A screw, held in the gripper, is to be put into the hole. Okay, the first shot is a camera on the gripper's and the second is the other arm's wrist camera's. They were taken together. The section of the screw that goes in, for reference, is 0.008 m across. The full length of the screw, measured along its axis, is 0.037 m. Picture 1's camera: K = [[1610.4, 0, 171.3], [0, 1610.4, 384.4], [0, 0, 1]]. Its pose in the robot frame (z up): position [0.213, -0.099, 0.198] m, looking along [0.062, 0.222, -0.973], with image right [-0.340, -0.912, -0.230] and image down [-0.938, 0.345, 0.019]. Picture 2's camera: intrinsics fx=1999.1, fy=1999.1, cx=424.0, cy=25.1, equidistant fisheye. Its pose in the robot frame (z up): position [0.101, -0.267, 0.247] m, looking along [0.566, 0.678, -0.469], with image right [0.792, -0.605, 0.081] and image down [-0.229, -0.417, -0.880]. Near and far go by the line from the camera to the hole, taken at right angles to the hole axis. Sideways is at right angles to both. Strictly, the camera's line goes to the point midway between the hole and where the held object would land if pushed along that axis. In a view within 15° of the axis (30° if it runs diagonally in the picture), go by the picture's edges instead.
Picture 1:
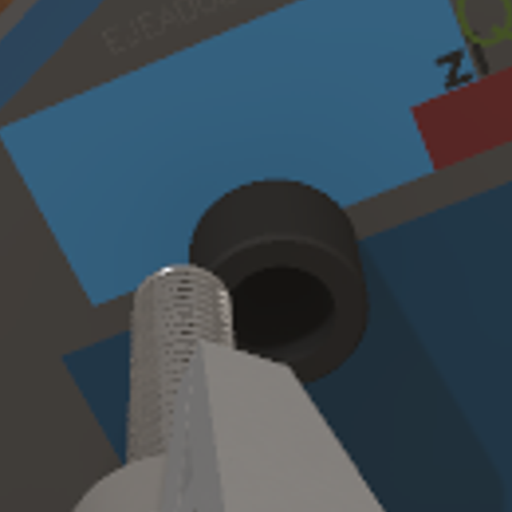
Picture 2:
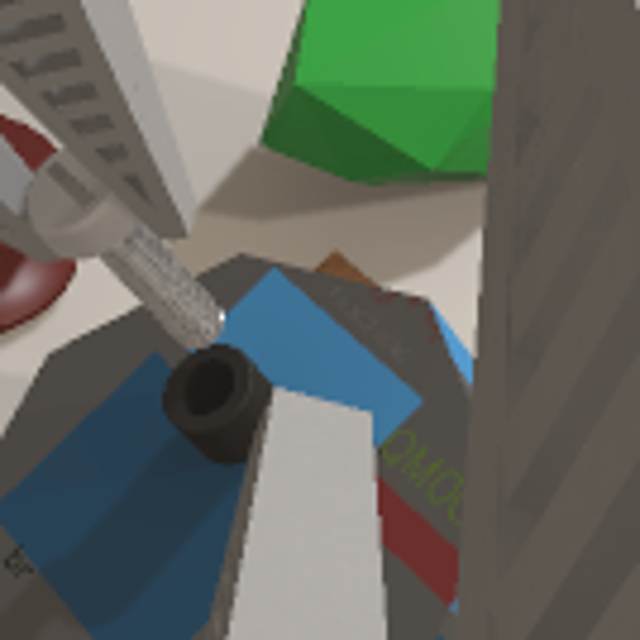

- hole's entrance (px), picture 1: (279, 315)
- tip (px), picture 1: (182, 306)
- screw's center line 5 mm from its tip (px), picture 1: (182, 339)
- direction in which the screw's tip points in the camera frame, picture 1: [0.00, -0.54, 0.84]
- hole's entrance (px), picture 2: (206, 387)
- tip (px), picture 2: (201, 326)
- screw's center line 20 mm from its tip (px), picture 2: (134, 254)
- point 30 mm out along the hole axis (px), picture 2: (102, 279)
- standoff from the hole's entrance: 3.0 mm
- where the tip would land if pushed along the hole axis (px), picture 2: (211, 336)
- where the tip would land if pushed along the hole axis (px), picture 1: (182, 287)

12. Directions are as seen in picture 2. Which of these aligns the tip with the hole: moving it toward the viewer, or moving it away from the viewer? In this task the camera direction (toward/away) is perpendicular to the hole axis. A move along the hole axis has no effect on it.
toward

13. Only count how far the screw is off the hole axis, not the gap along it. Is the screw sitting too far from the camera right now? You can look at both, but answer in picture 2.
Yes

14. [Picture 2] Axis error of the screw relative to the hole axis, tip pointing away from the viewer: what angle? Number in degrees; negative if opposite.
0

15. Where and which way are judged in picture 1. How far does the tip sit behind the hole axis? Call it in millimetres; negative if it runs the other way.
-3.2

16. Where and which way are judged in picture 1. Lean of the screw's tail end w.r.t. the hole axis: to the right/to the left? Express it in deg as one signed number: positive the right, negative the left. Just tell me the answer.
0
